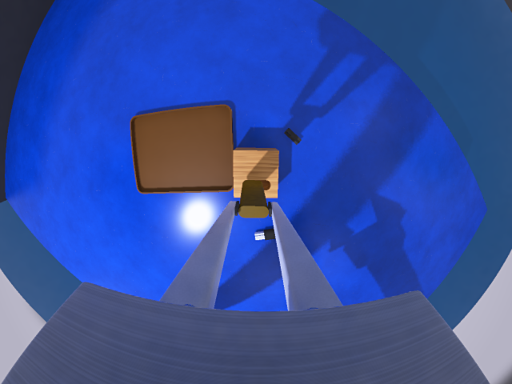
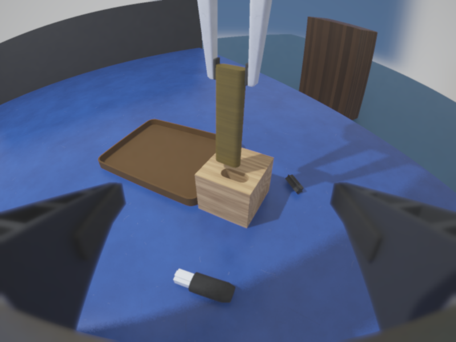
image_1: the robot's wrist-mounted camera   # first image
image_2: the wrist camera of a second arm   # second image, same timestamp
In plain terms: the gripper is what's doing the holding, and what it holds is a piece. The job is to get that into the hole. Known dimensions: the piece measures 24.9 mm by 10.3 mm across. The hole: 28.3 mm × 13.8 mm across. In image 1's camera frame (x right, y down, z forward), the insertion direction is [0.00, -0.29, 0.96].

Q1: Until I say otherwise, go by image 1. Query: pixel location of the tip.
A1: (252, 184)

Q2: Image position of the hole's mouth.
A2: (259, 185)

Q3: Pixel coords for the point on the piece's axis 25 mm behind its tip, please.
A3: (252, 189)

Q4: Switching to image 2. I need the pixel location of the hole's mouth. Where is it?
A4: (234, 175)

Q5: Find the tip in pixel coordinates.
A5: (227, 161)

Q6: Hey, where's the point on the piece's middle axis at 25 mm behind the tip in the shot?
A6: (228, 139)

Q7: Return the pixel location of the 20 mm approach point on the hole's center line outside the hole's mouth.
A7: (235, 158)

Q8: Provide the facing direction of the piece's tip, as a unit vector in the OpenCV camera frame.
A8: [-0.03, 0.76, 0.65]

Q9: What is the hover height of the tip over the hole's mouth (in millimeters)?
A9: 10.2

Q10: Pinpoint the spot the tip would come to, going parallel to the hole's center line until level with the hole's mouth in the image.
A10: (227, 169)

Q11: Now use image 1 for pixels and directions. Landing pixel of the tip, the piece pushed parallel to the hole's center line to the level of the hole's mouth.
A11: (252, 182)

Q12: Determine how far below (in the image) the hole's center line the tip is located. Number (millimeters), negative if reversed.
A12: -4.0

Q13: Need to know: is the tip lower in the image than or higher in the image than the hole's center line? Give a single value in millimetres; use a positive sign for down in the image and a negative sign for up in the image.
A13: -4.0

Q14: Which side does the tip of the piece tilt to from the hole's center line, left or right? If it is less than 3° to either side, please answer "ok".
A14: ok

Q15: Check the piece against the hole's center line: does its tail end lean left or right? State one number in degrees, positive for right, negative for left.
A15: 1.4

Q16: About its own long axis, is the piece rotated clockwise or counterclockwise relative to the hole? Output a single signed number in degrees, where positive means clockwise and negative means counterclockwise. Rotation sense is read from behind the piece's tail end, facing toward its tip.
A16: 1.2

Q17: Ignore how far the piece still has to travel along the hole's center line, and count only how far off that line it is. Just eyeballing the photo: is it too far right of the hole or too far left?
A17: It's too far left.
